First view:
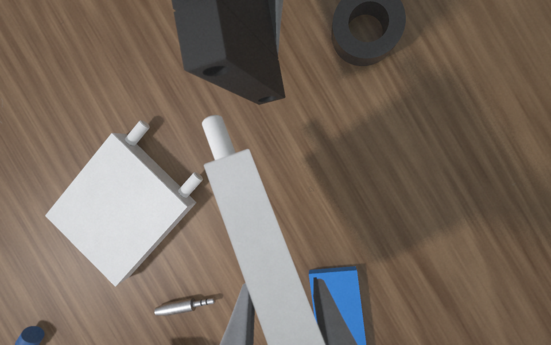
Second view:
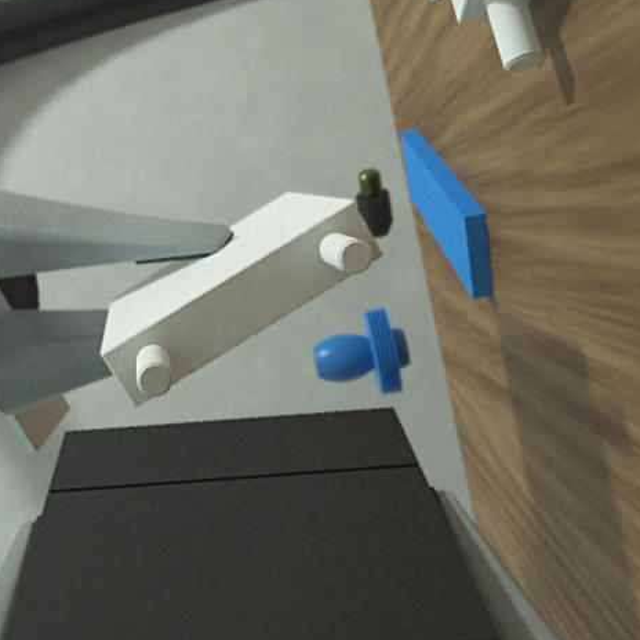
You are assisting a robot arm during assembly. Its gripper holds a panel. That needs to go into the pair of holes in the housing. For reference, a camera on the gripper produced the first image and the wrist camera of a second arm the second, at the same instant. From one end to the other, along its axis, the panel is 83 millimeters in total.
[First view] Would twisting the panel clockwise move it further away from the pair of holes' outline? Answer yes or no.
Yes

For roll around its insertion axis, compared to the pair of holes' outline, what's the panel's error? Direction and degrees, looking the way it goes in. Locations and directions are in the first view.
Clockwise 26°

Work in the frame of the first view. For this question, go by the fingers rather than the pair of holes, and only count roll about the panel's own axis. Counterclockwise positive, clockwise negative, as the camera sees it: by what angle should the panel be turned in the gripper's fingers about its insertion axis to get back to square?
6°

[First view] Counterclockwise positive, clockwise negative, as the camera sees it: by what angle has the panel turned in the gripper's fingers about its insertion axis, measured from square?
-6°

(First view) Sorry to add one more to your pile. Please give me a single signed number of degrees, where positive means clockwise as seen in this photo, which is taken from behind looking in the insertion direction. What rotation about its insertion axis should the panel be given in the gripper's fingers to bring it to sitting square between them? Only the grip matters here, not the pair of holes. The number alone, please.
-6

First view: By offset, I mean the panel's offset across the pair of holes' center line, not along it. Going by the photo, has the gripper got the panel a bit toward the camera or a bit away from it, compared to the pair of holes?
A bit away from the camera, 12.9 mm.

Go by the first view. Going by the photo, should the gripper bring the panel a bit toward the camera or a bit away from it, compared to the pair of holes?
A bit toward the camera, 12.9 mm.

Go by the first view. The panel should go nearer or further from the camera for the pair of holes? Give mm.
Nearer, 12.9 mm.

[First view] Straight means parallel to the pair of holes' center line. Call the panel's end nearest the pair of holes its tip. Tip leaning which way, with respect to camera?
Away from the camera.

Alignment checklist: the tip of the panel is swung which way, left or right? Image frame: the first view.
left

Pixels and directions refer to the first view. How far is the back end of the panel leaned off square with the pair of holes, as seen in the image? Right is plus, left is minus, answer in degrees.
10°

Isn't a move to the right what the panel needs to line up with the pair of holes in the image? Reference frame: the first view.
Yes

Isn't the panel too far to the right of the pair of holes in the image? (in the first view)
No

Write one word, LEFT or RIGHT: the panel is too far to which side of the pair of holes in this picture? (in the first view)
LEFT
